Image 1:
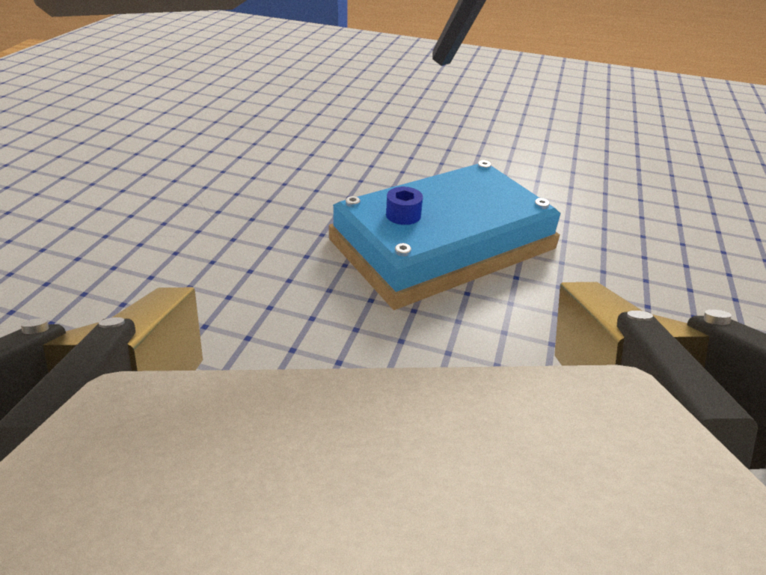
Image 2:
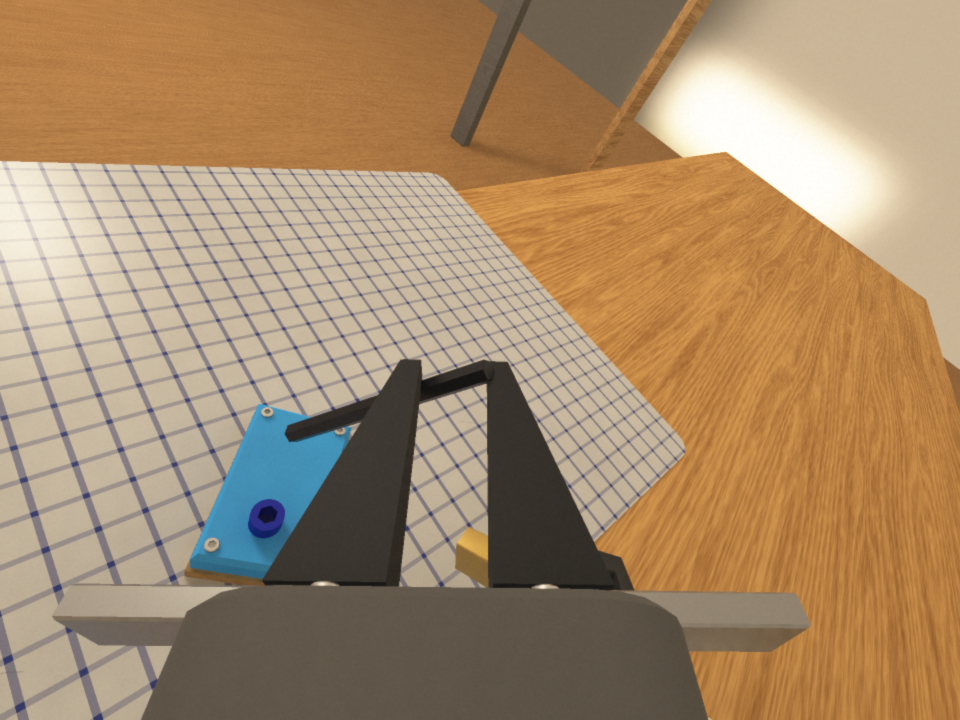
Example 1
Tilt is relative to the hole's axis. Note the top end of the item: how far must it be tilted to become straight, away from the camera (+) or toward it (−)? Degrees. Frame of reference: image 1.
31°

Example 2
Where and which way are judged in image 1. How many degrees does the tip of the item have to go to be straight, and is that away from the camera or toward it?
31°, toward the camera

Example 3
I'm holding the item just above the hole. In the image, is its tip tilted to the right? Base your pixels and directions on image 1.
No

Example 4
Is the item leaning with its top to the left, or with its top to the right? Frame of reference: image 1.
Top to the right

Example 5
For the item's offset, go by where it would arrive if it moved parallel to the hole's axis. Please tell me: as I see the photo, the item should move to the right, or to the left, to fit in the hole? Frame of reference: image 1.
To the left

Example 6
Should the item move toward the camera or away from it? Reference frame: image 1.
toward
